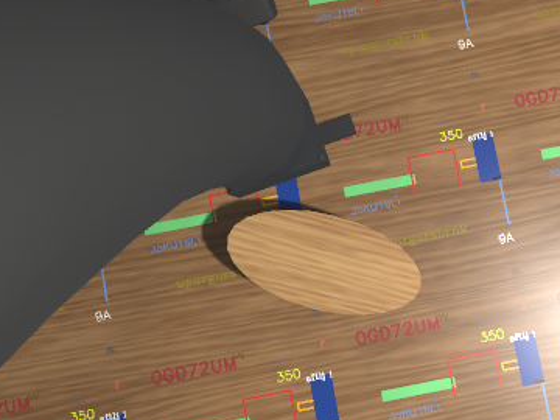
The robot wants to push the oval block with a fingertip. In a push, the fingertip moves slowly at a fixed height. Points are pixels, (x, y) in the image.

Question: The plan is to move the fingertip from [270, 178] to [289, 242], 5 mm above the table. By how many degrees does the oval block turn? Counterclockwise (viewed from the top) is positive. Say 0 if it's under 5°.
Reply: 15
